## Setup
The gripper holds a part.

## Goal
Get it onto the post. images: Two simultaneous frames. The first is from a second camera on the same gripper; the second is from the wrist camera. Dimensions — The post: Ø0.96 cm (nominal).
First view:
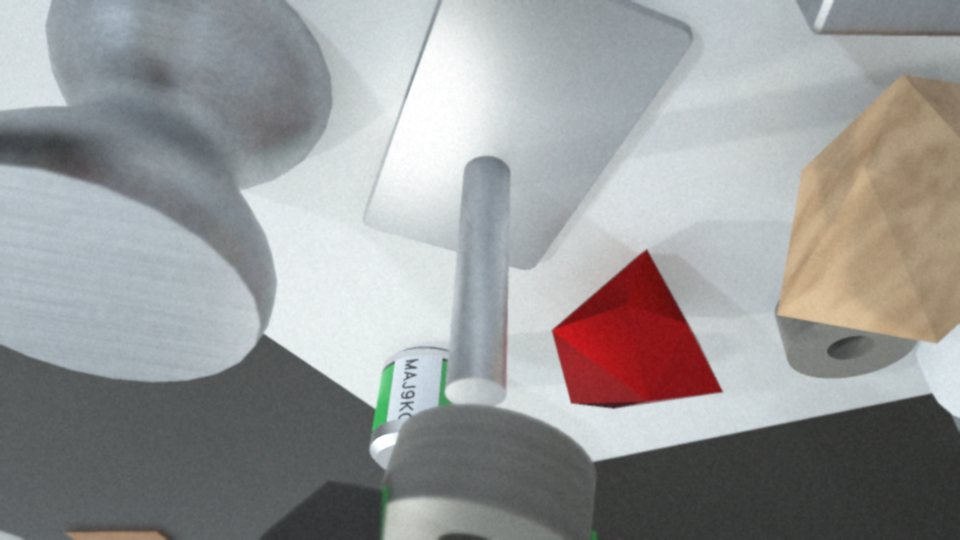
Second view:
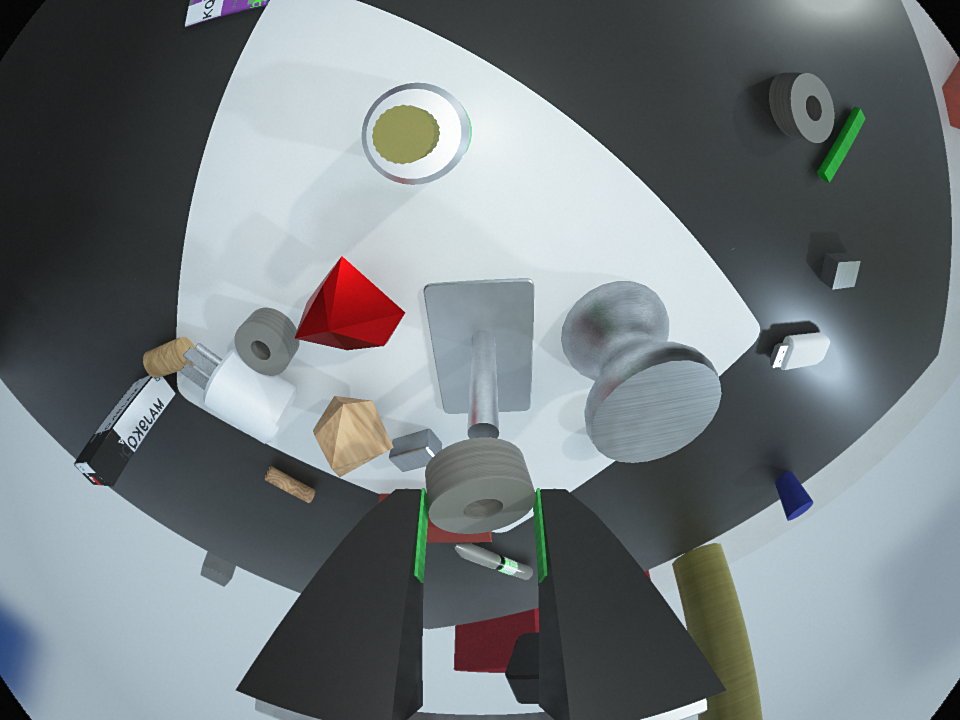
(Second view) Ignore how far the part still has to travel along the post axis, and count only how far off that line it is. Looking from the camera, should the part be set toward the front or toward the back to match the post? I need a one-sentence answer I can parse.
It should be set toward the front.
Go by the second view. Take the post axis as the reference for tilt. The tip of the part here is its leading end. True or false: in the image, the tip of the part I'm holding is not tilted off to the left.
False
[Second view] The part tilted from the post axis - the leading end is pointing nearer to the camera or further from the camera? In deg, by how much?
further, 1°
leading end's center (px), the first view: [495, 459]
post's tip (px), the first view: [475, 394]
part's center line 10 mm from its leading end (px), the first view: [480, 526]
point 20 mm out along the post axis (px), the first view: [469, 523]
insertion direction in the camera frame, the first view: [0.04, -0.77, 0.63]
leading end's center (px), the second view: [475, 470]
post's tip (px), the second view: [483, 433]
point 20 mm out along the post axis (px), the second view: [483, 489]
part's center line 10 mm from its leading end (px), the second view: [481, 499]
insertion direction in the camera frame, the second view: [0.01, -0.62, 0.79]
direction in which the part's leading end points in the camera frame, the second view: [-0.17, -0.60, 0.78]
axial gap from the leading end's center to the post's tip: 11.4 mm
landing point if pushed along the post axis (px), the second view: [475, 440]
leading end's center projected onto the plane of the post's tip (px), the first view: [497, 389]
